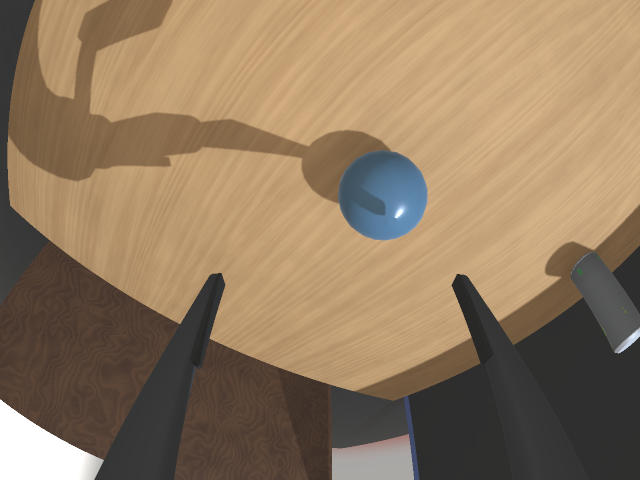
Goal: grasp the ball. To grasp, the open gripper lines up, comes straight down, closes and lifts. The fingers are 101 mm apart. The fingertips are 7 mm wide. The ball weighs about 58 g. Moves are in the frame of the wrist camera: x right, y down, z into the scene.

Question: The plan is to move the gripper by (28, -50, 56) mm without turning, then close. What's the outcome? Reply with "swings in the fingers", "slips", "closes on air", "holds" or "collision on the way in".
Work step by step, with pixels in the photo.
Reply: Open fingertips: (299, 185) and (450, 191)
Their height above the table: 26 mm
Way in: clear.
The fingers overlap it by 31 mm from their tips.
Width at the pads: 56 mm
Once gripped, the pads press on it head-on.
Weight: about 58 g
Center of mass: (382, 195), 4 mm horizontally from the middle of where it's gripped
The pads can hold that.
Answer: holds
